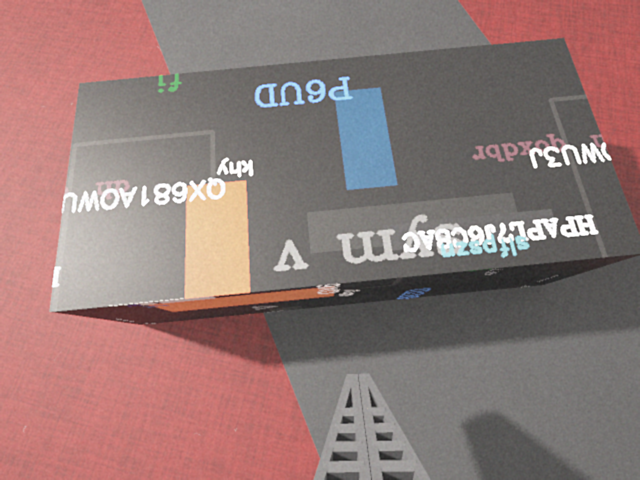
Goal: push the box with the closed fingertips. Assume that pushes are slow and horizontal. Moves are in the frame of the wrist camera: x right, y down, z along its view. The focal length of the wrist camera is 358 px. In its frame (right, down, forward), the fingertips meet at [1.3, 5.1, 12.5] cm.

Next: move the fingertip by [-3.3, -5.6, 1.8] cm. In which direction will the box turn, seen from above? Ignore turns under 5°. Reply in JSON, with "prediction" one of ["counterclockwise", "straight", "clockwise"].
{"prediction": "clockwise"}

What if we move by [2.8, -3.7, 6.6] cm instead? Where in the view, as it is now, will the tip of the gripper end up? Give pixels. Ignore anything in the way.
[397, 265]

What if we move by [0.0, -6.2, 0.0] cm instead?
[357, 208]

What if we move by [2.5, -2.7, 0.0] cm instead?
[430, 308]

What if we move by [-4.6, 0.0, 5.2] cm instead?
[254, 342]

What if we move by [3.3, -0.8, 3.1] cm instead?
[425, 337]

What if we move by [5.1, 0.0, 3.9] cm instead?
[460, 351]
